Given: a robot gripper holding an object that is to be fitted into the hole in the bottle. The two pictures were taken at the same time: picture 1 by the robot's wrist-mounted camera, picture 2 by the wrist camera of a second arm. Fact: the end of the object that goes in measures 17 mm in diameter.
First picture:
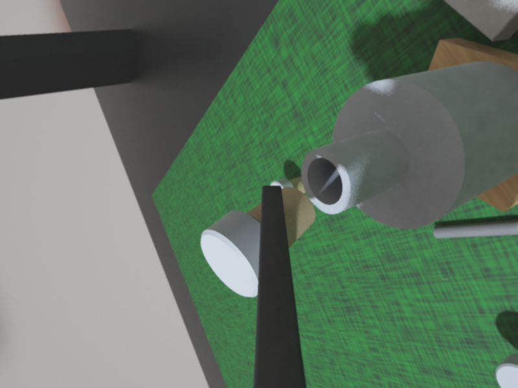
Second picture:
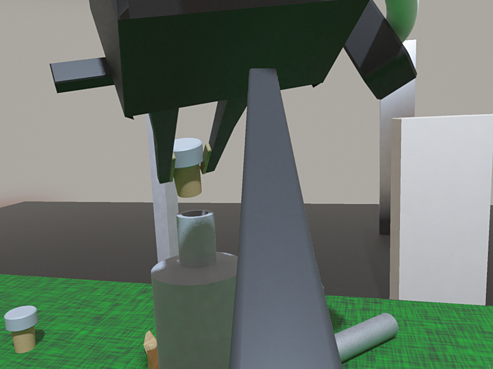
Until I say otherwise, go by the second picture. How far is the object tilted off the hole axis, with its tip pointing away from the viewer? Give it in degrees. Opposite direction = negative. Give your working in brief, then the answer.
If it were straight, the object would be seen about 81° from end-on
It's seen about 66° from end-on
Its rear end leans 81 - 66 = 15° toward the viewer, so its tip points away from the viewer
=> 15
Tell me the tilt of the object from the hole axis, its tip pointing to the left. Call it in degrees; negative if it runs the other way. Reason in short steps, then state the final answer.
Tip at [189, 192]
30 mm back along its center line: [182, 147]
If it were straight, that would be at [186, 144]
The difference has a component of 3.9 px to the left
At about 1.66 px/mm, that's 3.9 / 1.66 = 2.3 mm
Its rear end leans asin(2.3 / 30) = 4° that way, so its tip points to the right
=> -4
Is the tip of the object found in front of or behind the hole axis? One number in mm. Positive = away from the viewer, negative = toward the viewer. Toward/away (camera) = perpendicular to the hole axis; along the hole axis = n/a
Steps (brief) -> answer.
The second picture: tip at [189, 192], hole at [195, 213]
The first picture: tip at [296, 206], hole at [324, 181]
Let g be the gap along the axis, d the offset away from the second picture's camera, and s the offset to the right in the second picture
s ≈ -2.6 mm
In the second picture it looks 13.5 mm out along the axis: 0.98 g + 0.22 d = 13.5
In the first picture it looks 4.5 mm across the axis (down is positive): -0.89 d - 0.46 s = 4.5
Solving: g = 14.6 mm, d = -3.7 mm
=> -3.7
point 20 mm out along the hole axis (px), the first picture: [280, 198]
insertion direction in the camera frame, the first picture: [0.81, -0.29, 0.51]
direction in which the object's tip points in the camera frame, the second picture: [0.08, 0.91, 0.40]
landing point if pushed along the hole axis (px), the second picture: [191, 215]
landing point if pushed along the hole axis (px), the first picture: [327, 193]
